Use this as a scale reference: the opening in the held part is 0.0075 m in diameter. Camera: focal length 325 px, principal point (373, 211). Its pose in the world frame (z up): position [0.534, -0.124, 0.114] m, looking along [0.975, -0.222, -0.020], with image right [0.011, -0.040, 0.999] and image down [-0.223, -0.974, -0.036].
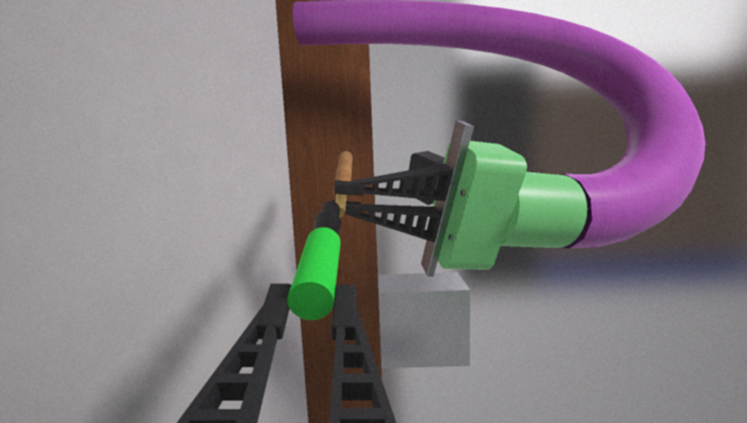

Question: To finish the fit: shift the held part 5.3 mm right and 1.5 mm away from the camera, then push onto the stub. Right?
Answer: No. Swing the held part's back end 5° away from the camera, pivoting on its leading end. Then make that move, and push it straight on.
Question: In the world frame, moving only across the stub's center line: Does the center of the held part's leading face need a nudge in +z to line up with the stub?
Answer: yes
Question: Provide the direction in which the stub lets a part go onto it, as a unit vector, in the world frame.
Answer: [0.97, 0.23, -0.04]
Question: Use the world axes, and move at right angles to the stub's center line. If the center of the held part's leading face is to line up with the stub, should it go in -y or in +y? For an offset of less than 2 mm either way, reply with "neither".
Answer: -y
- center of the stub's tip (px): (339, 212)
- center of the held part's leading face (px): (331, 209)
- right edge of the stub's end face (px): (344, 213)
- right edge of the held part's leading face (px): (340, 210)
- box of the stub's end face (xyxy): [333, 207, 344, 217]
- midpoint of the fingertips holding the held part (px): (313, 290)
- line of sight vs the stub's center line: 26°
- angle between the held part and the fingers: 10°
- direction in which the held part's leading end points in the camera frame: [-0.04, -0.36, 0.93]
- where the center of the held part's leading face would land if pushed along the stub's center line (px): (331, 208)
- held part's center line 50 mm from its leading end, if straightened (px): (323, 254)
